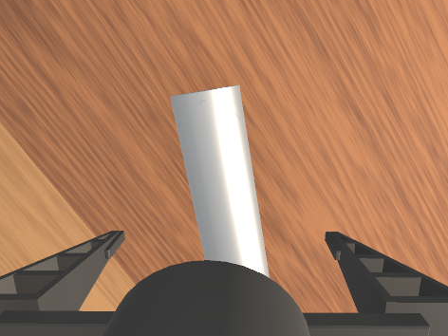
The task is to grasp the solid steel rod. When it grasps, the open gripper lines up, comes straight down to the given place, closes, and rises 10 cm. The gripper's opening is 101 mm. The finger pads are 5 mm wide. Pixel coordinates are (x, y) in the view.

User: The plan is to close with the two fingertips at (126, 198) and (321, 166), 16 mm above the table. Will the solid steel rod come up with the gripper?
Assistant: Yes.
